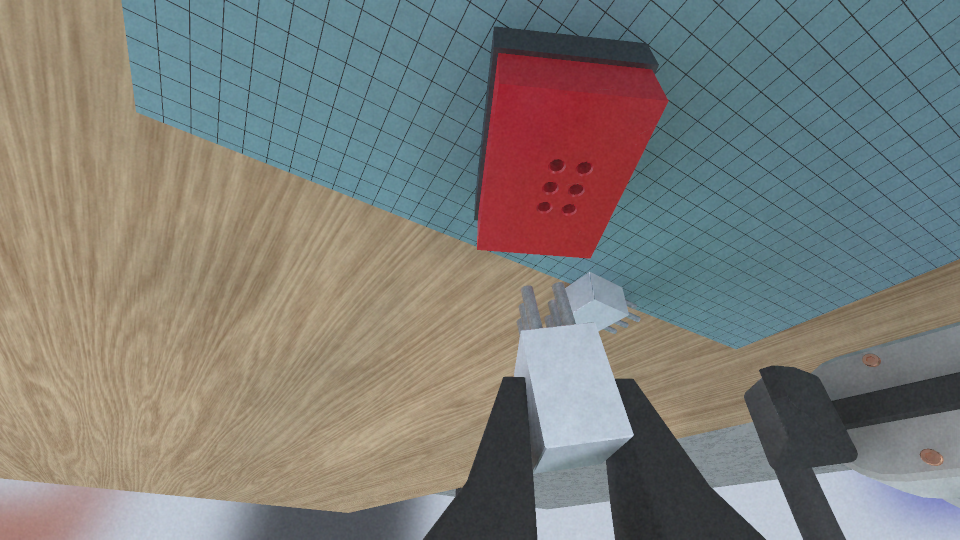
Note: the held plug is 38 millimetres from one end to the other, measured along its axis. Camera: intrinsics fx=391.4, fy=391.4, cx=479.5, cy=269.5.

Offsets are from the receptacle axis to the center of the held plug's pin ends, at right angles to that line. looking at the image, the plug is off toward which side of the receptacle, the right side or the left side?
the left side
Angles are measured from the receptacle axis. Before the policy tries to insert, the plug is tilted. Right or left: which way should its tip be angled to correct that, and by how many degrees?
Right, 8 degrees
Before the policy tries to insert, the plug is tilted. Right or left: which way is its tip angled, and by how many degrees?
Left, 8 degrees
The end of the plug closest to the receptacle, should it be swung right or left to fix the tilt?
It should be swung right.
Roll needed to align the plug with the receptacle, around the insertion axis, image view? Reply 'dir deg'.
cw 6
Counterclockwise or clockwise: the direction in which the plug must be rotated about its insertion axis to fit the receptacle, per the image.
clockwise
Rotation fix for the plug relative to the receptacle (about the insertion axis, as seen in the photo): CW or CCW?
CW
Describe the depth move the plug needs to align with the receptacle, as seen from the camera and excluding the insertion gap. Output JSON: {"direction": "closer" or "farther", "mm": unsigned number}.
{"direction": "closer", "mm": 8.7}
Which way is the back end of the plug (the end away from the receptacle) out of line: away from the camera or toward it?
Away from the camera
